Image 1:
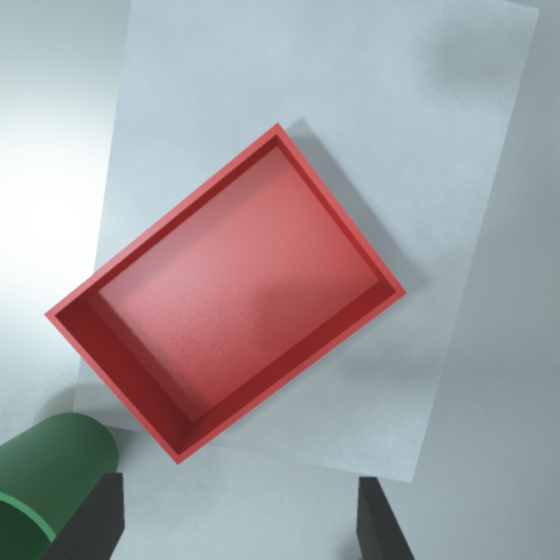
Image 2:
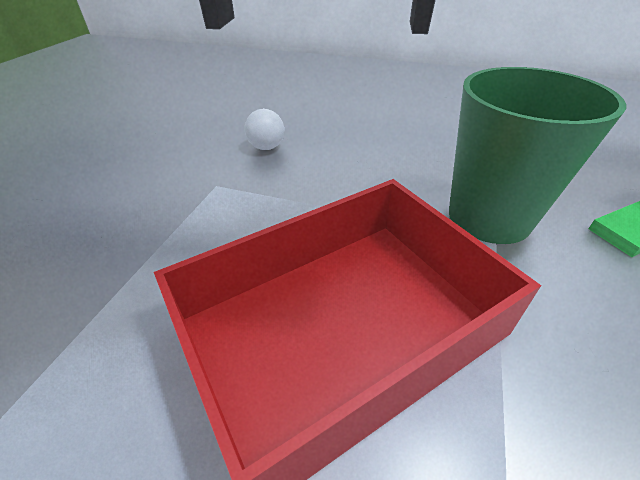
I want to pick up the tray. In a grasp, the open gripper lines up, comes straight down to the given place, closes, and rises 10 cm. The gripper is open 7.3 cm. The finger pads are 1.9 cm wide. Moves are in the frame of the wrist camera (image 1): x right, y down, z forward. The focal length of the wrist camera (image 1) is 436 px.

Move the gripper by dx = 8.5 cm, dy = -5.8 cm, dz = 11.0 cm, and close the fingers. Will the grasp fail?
No
